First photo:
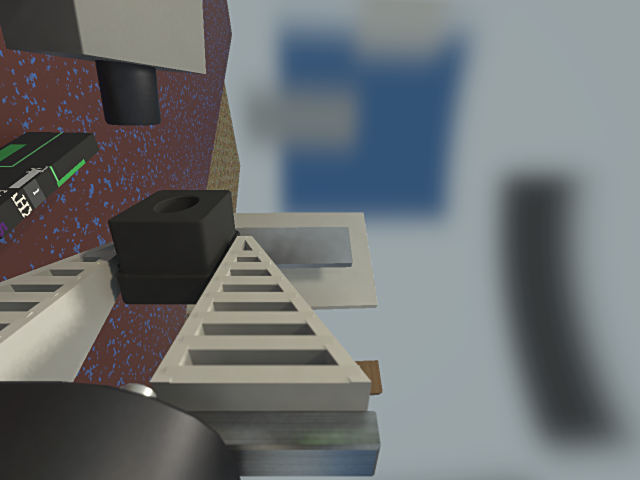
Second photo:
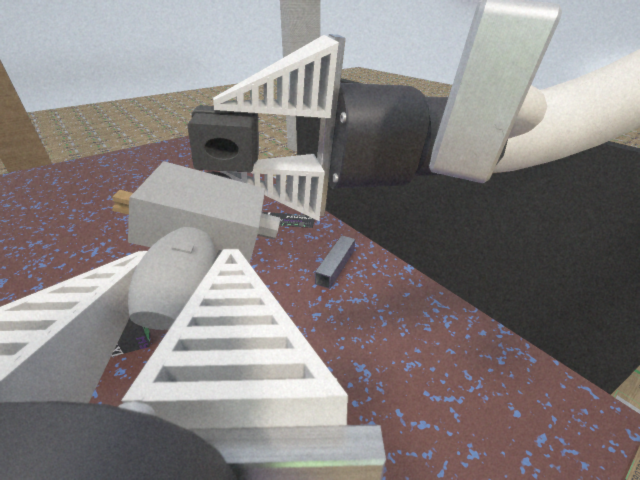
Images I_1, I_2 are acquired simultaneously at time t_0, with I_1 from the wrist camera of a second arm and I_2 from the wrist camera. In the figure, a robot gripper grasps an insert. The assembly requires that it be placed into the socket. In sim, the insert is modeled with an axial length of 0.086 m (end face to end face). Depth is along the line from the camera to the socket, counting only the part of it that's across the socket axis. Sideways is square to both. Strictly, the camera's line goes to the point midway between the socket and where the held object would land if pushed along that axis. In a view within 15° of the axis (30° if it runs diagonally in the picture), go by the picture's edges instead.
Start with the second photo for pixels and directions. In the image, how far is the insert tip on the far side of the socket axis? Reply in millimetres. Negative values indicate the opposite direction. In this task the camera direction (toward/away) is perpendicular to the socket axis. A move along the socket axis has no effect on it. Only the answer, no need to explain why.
+5.4
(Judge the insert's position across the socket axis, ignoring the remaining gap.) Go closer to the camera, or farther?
Closer.
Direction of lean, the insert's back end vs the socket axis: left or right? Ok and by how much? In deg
Left, 2°
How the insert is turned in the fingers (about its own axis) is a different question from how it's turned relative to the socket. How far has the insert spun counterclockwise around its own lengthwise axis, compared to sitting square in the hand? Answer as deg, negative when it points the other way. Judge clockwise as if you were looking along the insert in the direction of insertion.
-19
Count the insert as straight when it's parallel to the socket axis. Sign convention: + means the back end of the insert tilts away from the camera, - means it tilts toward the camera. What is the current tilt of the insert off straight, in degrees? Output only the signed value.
-4
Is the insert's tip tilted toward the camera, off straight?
No.
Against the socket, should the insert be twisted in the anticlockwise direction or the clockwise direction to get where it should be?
anticlockwise
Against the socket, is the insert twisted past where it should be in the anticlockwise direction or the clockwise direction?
clockwise
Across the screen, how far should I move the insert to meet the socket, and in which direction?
4.0 mm to the left
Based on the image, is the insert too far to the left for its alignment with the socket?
No
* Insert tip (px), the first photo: [135, 123]
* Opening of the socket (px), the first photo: [177, 203]
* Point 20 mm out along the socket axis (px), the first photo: [164, 131]
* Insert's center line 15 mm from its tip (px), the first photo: [126, 57]
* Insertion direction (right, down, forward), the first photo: [0.00, 0.92, 0.40]
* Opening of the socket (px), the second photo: [221, 149]
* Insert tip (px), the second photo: [218, 181]
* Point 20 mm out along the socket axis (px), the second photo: [214, 166]
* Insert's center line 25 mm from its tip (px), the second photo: [207, 206]
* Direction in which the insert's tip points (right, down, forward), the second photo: [-0.07, -0.54, 0.84]
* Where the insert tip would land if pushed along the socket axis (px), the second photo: [225, 161]
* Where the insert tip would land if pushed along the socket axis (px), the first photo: [152, 205]
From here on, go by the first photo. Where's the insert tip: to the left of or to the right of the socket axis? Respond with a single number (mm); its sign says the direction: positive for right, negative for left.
-6.6
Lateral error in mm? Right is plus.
-6.6 mm
